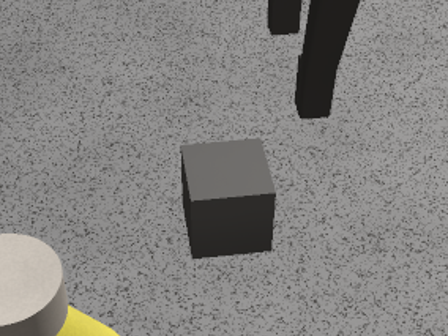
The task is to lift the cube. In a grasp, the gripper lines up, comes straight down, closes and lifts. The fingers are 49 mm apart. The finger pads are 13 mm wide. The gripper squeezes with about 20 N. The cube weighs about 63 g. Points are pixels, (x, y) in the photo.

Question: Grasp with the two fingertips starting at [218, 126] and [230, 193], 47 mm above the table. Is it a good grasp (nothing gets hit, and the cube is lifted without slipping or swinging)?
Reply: No
